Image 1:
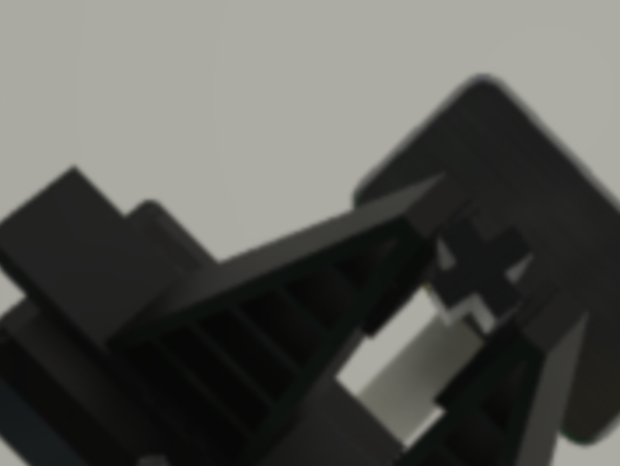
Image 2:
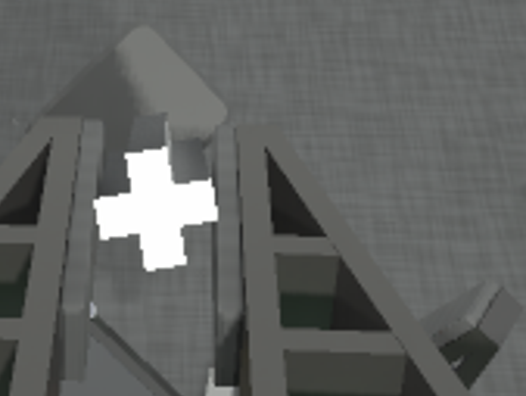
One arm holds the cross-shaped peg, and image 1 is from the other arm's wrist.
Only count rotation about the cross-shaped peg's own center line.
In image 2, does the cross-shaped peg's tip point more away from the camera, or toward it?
Away
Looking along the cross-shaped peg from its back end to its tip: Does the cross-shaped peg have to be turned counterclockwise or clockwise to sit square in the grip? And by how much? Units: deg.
Clockwise, 12 degrees
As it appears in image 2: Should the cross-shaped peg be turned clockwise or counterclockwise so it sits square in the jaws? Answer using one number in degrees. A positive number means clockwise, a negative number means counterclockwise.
12
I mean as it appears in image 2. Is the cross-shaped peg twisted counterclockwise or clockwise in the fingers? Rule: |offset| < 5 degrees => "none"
Counterclockwise
